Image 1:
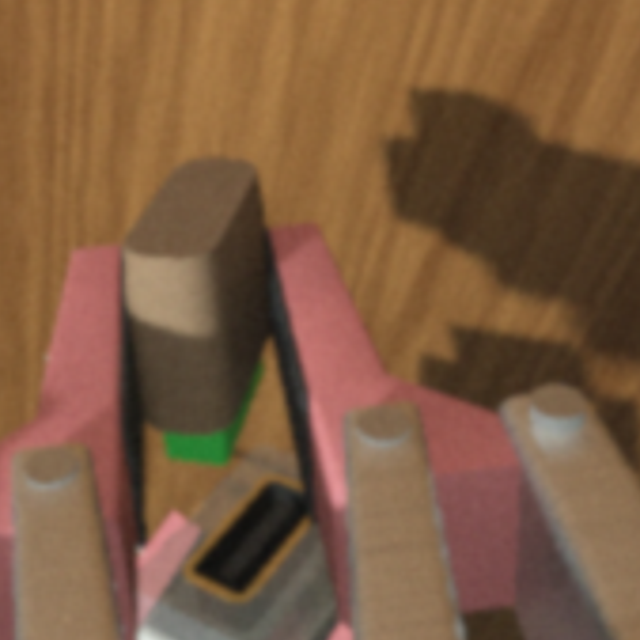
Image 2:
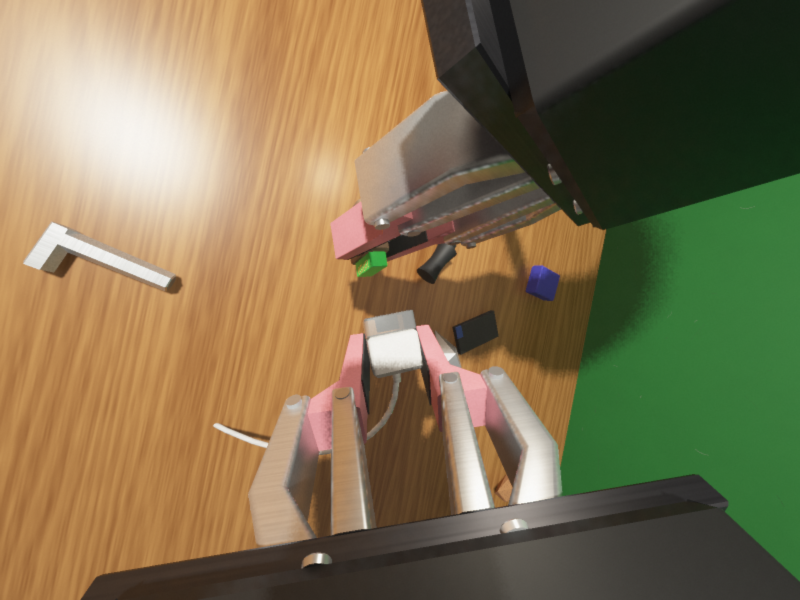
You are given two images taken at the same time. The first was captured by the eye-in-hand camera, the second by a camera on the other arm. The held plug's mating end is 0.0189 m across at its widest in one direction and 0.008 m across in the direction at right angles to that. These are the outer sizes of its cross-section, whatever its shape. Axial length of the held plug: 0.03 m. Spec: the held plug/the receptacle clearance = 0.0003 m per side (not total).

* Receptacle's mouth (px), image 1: (257, 534)
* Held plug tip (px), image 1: (217, 412)
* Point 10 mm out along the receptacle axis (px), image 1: (250, 475)
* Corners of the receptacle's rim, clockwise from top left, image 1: (270, 478), (322, 499), (242, 598), (187, 571)
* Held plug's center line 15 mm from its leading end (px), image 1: (206, 311)
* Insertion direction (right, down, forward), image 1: [0.10, 0.91, 0.40]
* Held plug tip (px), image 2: (371, 272)
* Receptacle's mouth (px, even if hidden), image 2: (384, 316)
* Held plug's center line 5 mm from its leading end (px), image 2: (370, 261)
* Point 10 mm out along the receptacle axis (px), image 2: (380, 295)
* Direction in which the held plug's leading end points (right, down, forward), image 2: [0.18, 0.98, -0.09]
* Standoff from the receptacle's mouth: 21 mm
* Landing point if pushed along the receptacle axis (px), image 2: (380, 317)
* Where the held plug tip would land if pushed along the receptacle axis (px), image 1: (234, 538)
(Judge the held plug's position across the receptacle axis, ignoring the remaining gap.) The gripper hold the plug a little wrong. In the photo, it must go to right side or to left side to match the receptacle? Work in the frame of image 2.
Right side
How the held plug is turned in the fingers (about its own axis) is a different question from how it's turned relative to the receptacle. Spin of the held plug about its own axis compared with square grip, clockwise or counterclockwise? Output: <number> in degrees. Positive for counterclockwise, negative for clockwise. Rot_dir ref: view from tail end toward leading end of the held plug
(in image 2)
-20
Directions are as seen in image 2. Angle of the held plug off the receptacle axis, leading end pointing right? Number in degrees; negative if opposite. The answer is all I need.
-1
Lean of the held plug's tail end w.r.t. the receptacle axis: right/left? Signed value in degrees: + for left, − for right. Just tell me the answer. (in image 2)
-1
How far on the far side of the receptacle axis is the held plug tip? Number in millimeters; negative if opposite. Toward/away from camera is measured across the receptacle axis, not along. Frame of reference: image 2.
-2
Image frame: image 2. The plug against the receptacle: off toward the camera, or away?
toward the camera
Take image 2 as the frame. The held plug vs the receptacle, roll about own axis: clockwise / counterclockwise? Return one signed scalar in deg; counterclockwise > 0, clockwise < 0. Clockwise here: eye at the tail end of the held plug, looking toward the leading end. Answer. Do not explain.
20
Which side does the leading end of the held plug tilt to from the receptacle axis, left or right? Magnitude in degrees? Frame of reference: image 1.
1° left
